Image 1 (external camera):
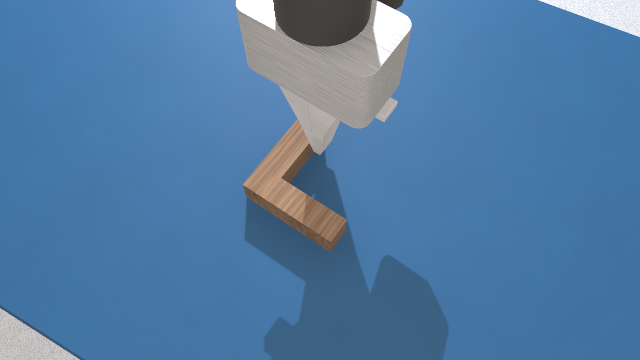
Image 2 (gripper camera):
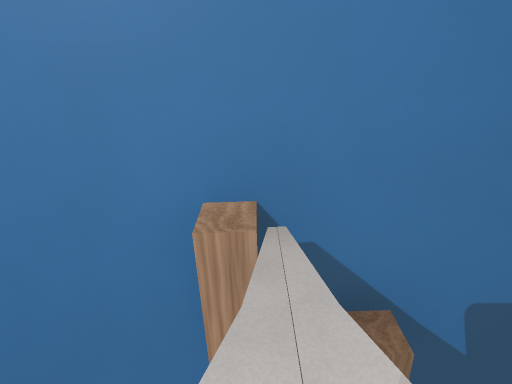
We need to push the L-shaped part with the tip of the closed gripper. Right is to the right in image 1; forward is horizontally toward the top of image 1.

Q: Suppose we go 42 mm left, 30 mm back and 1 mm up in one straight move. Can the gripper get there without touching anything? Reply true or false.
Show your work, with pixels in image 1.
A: Path of the gripper's tip: (322, 146) to (272, 177)
Height above the table: 14 mm to 15 mm
After 9 mm, a finger hits the L-shaped part at (316, 133).
Answer: false
